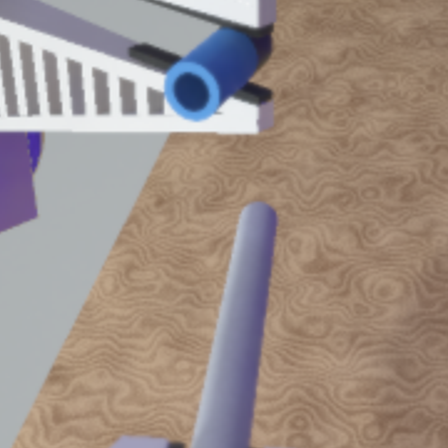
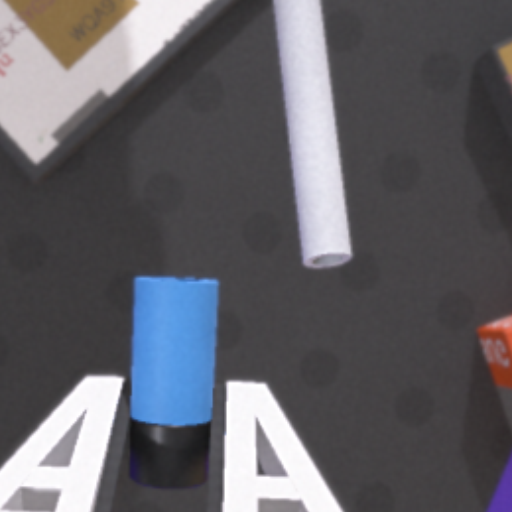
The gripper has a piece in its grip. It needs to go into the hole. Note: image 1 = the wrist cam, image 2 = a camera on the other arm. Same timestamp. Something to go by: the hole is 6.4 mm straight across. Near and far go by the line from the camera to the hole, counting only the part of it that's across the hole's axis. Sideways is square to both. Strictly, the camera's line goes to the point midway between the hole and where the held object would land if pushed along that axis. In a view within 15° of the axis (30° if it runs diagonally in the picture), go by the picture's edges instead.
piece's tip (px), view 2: (327, 260)

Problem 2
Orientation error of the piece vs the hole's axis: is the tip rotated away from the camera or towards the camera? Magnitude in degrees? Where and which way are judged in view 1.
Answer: 18° away
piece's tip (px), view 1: (258, 220)
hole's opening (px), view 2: (176, 279)
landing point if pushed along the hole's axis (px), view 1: (264, 212)
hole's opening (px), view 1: (191, 92)
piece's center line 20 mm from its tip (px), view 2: (310, 117)
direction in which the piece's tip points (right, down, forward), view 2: [0.09, 0.98, -0.16]
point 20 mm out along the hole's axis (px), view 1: (134, 143)

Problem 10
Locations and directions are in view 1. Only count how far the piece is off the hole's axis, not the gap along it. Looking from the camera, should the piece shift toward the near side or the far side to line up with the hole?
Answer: Near side

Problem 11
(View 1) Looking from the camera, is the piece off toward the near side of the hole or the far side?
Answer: Far side
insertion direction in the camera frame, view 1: [0.40, -0.58, 0.71]

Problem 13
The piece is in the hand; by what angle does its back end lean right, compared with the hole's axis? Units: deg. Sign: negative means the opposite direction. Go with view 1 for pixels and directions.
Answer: +8
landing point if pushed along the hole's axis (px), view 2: (325, 282)
